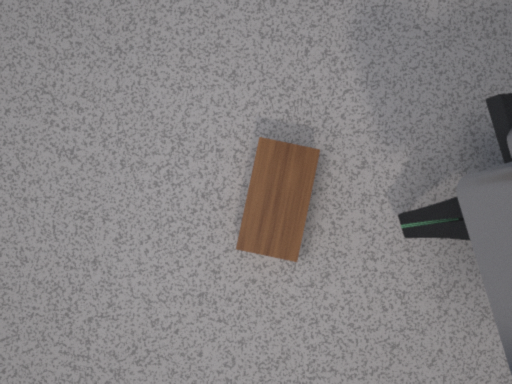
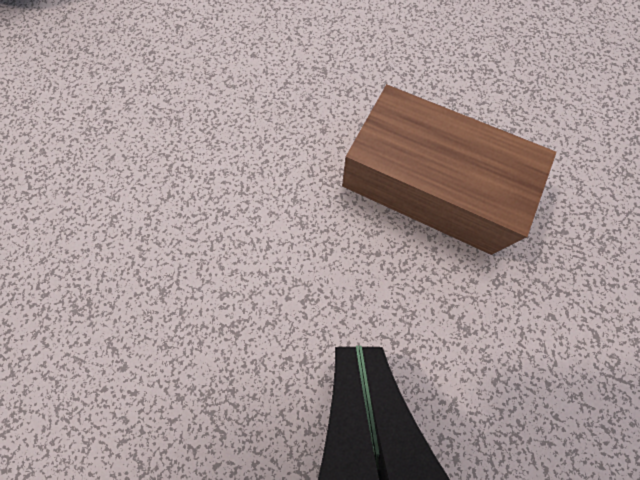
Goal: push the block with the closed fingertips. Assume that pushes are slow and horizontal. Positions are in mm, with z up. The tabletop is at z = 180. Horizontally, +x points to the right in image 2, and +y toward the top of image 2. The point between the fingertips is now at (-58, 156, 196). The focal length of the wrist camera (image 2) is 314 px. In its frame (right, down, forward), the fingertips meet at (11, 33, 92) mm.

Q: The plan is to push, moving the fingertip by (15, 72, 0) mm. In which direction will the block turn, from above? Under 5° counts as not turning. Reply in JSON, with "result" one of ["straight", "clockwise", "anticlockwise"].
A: {"result": "clockwise"}

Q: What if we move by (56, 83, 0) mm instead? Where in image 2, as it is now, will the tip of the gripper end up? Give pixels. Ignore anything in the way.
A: (501, 113)

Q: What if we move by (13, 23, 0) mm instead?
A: (396, 273)

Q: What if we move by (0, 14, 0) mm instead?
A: (356, 302)
